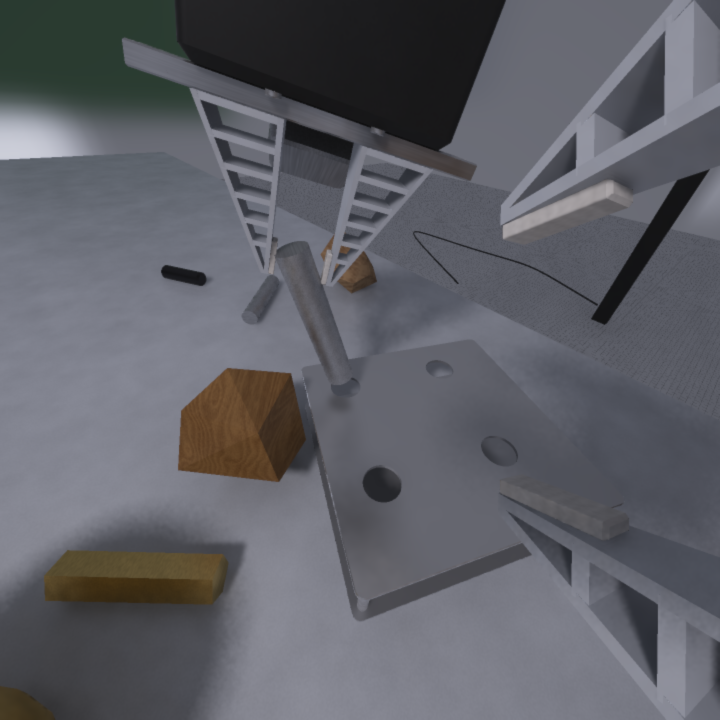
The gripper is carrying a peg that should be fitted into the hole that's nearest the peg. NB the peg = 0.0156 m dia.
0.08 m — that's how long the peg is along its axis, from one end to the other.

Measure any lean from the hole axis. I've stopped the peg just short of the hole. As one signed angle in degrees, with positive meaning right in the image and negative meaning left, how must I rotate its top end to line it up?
15°
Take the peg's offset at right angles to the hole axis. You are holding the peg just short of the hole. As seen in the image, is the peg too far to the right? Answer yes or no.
No
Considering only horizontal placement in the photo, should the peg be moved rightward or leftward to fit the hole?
It should be moved rightward.
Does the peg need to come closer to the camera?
No.
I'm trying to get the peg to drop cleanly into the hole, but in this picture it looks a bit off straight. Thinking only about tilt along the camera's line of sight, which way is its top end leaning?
Toward the camera
